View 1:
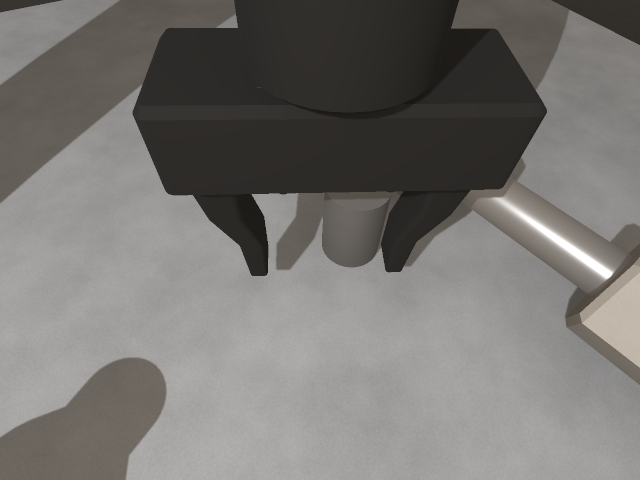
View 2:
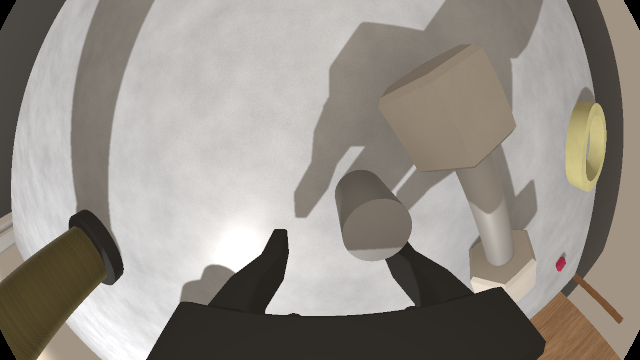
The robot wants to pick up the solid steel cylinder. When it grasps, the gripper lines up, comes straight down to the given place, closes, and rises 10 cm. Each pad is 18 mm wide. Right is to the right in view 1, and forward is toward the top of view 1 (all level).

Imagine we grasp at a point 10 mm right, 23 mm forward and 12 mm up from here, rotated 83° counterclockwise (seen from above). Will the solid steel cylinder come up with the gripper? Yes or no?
Yes
